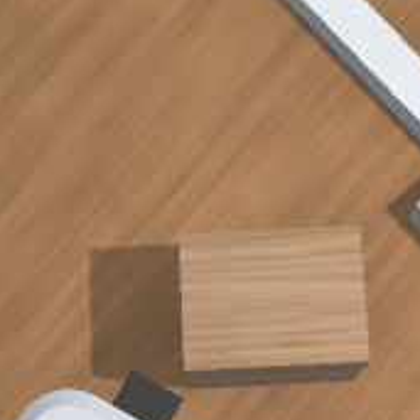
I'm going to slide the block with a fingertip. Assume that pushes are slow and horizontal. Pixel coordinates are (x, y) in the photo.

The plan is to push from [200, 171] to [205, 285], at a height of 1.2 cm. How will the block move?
It slides, and turns counterclockwise by about 40° (seen from above).
